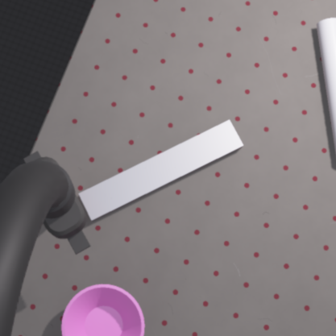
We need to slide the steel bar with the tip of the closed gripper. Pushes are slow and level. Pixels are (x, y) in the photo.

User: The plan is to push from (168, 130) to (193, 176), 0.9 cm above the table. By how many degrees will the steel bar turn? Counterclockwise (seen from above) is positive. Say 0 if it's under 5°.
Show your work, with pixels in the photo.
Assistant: In the photo, it goes mostly down.
The center of mass is at (161, 170).
The push's line passes right of the center of mass.
Pushing down, right of the center of mass, turns it clockwise.
Answer: -24
